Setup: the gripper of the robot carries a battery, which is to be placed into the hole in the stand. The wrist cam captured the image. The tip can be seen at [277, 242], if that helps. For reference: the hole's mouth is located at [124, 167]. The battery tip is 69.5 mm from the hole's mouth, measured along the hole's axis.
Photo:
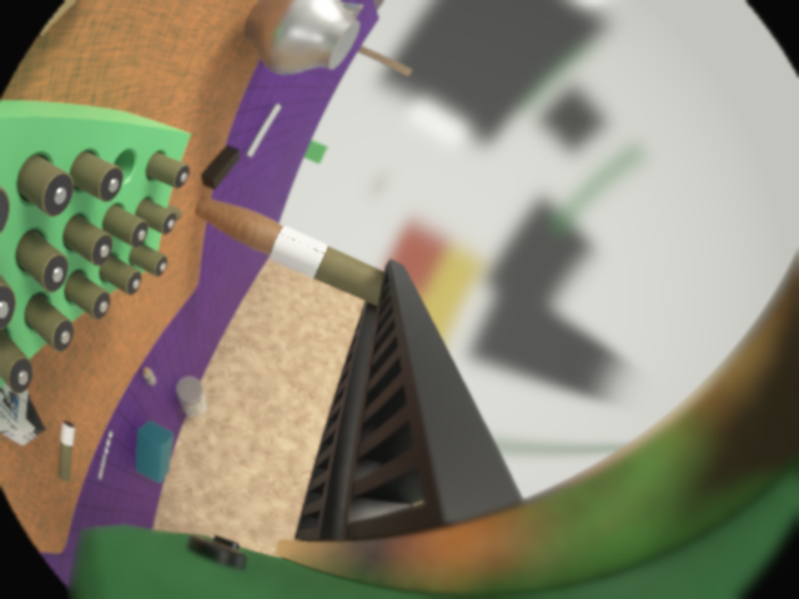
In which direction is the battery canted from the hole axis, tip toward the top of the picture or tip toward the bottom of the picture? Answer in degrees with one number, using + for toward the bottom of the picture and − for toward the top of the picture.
0

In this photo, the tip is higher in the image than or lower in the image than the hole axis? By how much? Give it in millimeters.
2 mm lower

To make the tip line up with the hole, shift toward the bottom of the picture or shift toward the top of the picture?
up

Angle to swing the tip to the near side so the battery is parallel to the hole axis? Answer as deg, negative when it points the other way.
0

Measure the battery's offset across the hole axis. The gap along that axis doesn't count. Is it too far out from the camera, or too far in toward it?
Too far in toward the camera, 3 mm.
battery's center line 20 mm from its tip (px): [338, 270]
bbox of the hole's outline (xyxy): [112, 150, 136, 184]
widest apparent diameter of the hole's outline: 36 px
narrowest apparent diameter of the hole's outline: 20 px
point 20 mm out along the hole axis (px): [159, 182]
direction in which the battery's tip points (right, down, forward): [-0.86, -0.39, -0.33]
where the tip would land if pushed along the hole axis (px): [117, 170]
